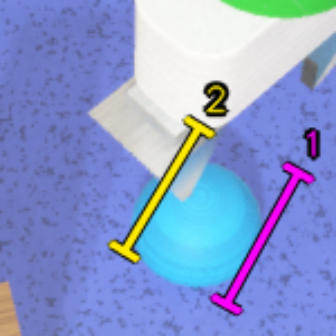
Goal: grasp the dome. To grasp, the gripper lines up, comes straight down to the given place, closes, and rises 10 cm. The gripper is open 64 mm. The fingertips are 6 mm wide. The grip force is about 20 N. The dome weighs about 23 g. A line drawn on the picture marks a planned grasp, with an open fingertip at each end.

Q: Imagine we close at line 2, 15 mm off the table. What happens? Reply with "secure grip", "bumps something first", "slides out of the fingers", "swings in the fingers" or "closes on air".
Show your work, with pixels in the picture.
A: Open fingertips: (124, 251) and (199, 127)
Way in: clear.
The fingers overlap it by 8 mm from their tips.
They meet a corner or a slope.
That's too steep for friction to hold.
Answer: slides out of the fingers
